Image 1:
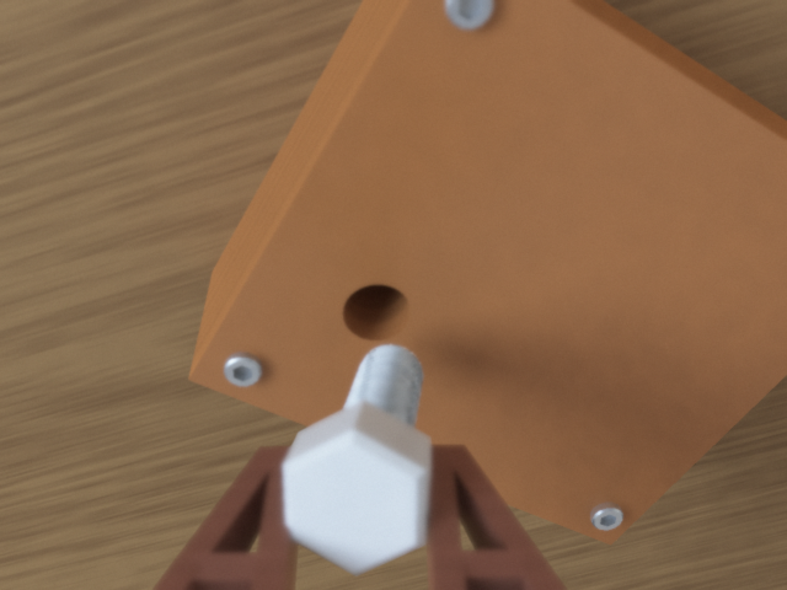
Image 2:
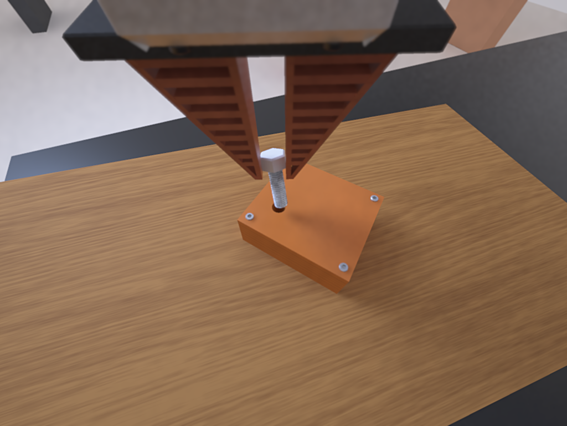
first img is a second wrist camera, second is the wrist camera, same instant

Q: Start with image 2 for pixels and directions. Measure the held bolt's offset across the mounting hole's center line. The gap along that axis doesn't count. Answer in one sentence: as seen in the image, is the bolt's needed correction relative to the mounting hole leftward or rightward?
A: Its needed correction is leftward.

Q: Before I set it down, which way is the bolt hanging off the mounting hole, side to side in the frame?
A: Right

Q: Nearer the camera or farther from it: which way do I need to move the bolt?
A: Farther from it.

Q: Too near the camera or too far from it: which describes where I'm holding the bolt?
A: Too near the camera.

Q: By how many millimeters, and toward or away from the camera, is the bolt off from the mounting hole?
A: 3.5 mm toward the camera.

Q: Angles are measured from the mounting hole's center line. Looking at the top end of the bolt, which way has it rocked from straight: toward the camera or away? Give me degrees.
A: Away from the camera, 17.4°

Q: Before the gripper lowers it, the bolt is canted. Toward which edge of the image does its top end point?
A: Left

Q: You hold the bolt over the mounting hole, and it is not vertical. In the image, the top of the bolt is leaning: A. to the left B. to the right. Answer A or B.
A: A

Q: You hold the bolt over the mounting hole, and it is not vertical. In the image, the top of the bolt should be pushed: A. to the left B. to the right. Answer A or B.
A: B
